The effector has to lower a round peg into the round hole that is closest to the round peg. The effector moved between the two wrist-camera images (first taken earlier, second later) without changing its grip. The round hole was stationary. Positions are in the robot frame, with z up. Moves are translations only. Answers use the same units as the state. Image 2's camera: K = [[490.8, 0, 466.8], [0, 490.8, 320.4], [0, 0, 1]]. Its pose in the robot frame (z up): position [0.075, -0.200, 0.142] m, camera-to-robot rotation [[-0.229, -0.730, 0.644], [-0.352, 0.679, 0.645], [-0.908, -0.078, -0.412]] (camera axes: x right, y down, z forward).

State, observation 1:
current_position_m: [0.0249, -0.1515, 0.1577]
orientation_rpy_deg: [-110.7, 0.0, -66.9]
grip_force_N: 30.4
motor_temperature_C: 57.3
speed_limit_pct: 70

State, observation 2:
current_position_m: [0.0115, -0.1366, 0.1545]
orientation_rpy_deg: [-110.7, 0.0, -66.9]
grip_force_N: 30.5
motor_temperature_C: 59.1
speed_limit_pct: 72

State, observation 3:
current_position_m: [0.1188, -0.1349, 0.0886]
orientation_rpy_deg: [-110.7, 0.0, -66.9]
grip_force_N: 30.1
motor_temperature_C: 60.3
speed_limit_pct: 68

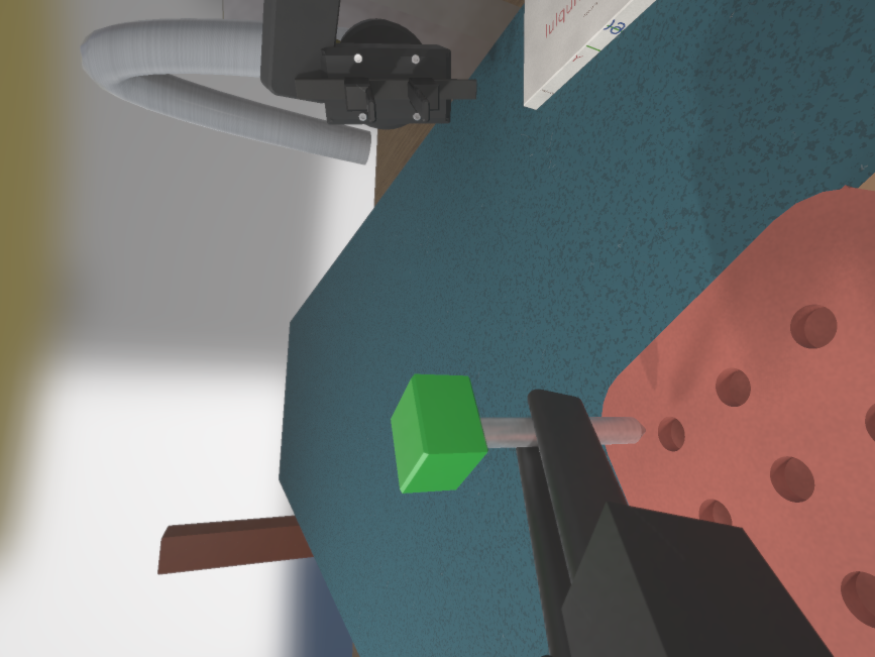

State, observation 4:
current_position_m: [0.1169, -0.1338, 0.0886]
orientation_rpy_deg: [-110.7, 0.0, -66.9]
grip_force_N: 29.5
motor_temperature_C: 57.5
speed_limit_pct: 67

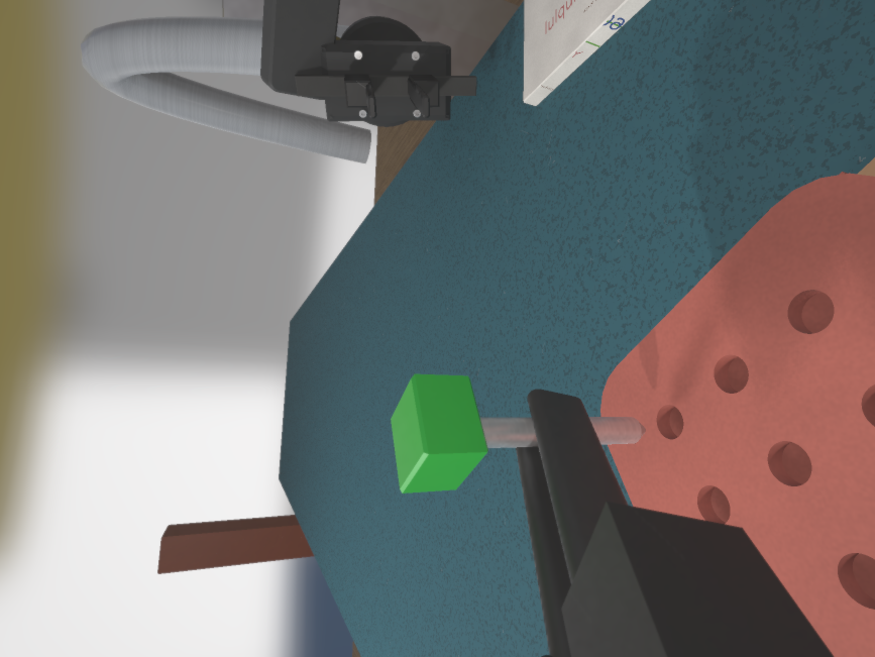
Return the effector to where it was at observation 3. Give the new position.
[0.1188, -0.1349, 0.0886]
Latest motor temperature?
57.5 C
